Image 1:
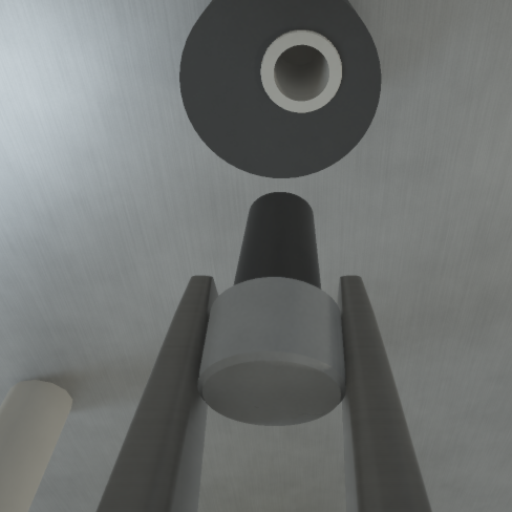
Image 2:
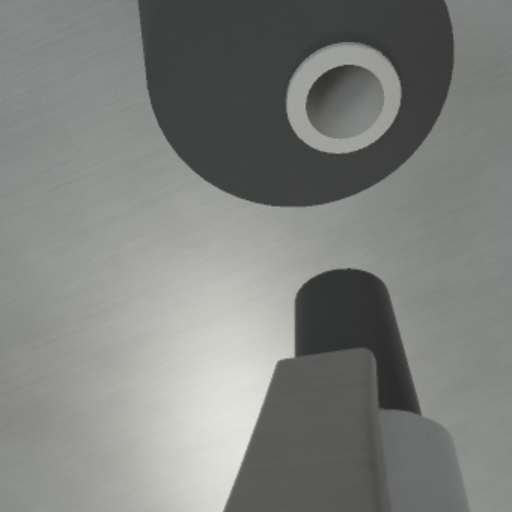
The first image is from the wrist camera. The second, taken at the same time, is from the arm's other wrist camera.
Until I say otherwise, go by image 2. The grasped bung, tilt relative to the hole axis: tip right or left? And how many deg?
8° right
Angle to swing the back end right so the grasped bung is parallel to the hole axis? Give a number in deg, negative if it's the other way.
8
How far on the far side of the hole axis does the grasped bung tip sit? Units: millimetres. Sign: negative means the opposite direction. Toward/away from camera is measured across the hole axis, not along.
-7.5
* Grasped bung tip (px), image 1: (281, 217)
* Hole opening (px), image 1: (301, 74)
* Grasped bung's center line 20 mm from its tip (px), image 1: (277, 278)
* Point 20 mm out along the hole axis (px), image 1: (303, 93)
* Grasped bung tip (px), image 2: (342, 302)
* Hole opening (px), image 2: (345, 103)
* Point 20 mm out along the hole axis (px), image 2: (367, 150)
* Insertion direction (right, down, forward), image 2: [-0.29, -0.73, 0.62]
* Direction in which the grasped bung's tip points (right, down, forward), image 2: [-0.15, -0.75, 0.64]
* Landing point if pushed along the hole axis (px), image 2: (274, 101)
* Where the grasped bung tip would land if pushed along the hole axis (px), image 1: (281, 116)
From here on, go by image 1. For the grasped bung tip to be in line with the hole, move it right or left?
Right
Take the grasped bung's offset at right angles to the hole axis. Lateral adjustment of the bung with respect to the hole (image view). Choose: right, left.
Right
